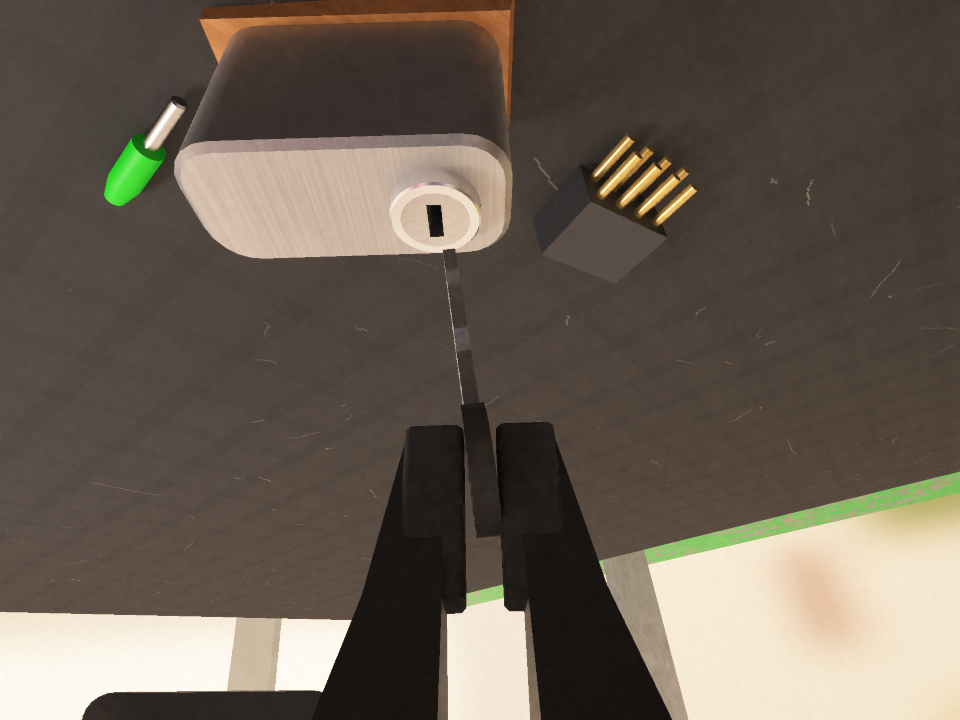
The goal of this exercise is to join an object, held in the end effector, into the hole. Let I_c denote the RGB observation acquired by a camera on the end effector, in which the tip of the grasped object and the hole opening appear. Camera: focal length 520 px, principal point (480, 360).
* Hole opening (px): (435, 221)
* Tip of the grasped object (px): (449, 253)
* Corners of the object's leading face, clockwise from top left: (442, 249), (455, 248), (455, 257), (443, 258)
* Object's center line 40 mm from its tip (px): (479, 465)
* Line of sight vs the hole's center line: 43 degrees
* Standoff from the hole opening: 11.8 mm
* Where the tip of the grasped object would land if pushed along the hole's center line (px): (449, 208)
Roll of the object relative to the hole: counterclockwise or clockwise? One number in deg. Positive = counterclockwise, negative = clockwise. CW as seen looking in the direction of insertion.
0
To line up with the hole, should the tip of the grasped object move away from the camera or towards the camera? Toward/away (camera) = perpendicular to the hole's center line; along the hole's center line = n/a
Away
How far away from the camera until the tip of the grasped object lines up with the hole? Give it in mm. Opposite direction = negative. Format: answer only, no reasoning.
3.4
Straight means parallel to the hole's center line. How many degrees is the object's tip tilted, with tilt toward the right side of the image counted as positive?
-6°
